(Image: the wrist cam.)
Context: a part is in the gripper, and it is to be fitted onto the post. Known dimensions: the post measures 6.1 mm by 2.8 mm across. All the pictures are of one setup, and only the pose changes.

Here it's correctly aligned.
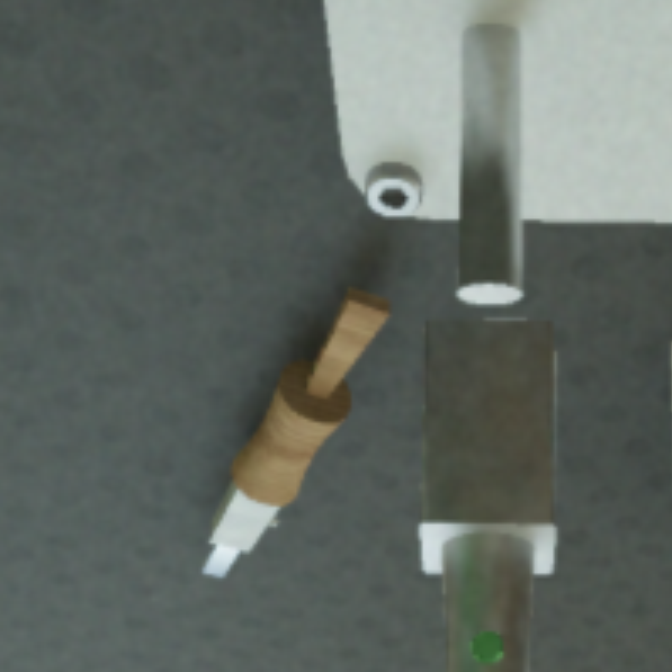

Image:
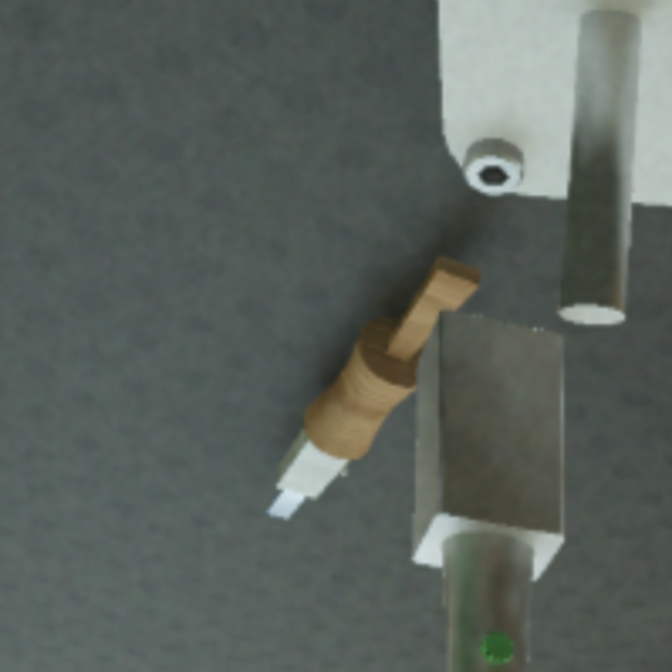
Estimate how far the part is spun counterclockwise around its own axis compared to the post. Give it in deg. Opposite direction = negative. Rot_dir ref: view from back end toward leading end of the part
-17
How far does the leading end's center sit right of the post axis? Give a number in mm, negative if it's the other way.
-9.4
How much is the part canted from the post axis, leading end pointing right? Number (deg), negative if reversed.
-4
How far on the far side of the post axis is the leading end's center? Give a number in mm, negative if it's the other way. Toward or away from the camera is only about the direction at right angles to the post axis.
4.2

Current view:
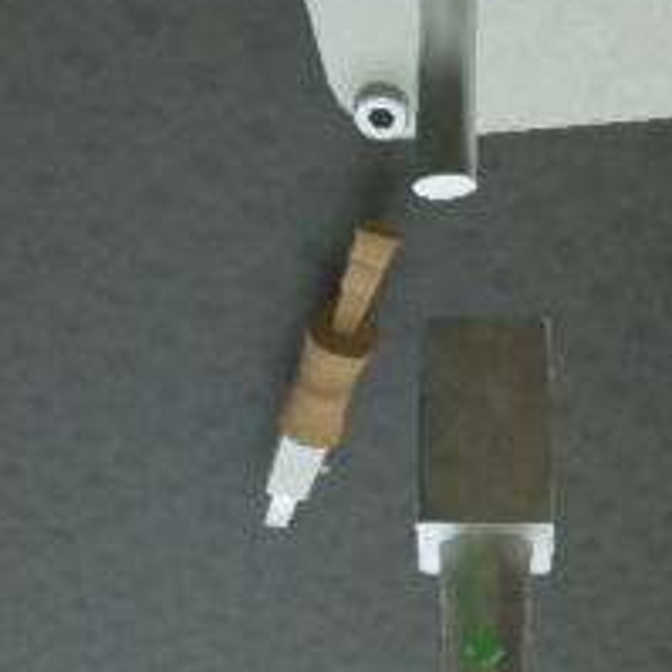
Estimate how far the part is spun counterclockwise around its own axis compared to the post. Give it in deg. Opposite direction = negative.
-7
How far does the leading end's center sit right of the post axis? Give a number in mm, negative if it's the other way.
4.1
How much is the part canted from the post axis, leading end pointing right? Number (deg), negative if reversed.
0
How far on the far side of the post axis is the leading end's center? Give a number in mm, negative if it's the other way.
-0.6

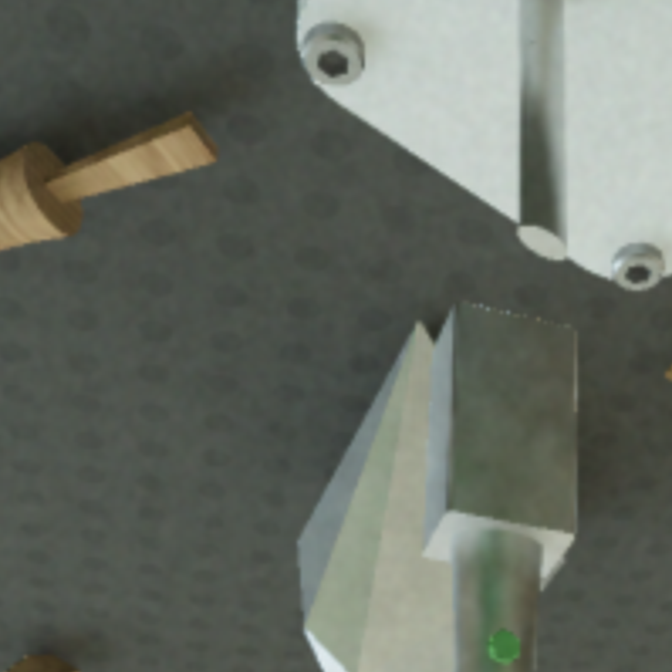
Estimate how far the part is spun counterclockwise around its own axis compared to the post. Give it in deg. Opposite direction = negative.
24
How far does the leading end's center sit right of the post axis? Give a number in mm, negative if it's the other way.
-3.8
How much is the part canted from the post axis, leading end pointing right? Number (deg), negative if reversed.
1
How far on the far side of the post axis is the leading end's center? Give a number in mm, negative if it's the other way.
0.5

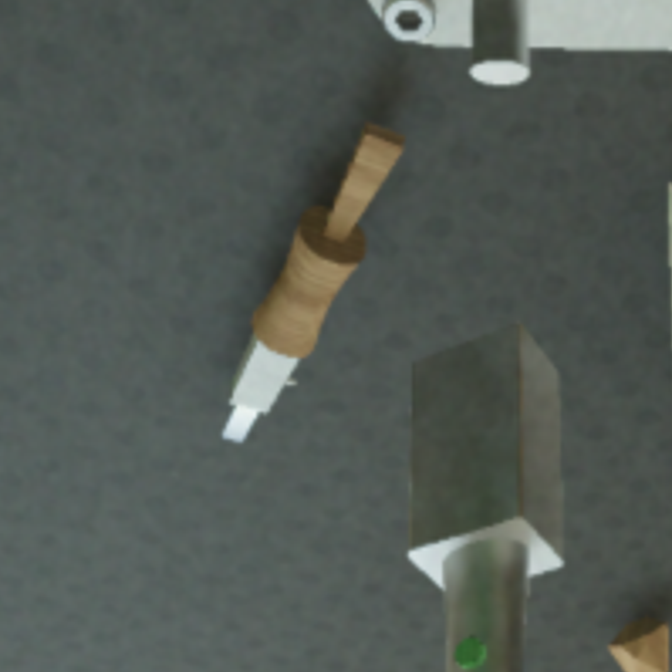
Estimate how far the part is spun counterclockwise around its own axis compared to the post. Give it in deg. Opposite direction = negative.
29
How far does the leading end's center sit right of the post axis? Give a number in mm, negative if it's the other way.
-1.3
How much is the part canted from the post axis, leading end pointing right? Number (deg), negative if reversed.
0
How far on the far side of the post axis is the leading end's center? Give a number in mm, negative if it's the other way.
-0.9

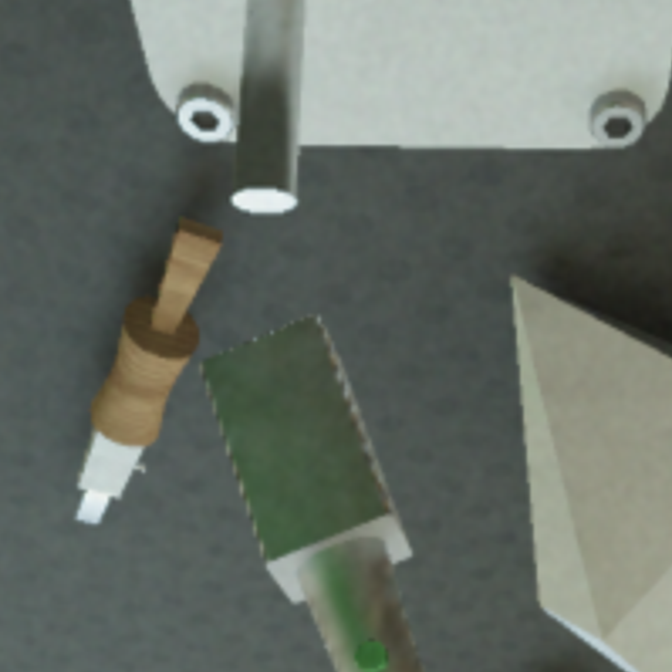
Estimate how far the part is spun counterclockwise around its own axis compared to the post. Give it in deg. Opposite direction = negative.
10
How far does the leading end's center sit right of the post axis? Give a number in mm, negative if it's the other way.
1.5
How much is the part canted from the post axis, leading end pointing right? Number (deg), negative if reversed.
-19
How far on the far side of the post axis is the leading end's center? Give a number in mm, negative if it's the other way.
0.1
